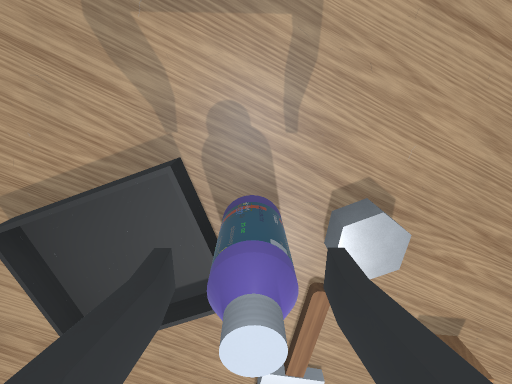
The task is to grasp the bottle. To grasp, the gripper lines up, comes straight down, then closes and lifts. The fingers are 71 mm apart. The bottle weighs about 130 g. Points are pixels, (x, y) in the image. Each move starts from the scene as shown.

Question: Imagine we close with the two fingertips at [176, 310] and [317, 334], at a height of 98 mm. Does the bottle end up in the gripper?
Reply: Yes.

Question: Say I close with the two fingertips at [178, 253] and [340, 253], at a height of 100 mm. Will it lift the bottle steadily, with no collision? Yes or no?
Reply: No

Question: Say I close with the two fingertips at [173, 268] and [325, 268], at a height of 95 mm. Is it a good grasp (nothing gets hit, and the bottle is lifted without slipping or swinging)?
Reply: No.

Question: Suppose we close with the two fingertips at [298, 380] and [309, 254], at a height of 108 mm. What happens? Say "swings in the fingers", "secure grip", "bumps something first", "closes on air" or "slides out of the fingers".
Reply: slides out of the fingers

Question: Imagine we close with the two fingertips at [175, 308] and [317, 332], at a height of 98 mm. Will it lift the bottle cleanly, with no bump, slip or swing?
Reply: Yes

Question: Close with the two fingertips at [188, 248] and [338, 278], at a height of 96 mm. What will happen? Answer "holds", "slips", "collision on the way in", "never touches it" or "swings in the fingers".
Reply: slips

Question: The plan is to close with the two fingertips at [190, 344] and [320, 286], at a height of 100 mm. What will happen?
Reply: It's held firmly, and lifts cleanly.

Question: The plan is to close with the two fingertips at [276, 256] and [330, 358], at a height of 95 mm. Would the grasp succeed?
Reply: No

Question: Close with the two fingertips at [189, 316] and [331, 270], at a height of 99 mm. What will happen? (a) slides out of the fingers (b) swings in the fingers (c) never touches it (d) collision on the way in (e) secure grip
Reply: e

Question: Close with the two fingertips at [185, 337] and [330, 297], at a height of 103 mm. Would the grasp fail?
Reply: No

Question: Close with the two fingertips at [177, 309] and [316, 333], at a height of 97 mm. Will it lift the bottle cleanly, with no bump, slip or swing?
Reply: Yes.
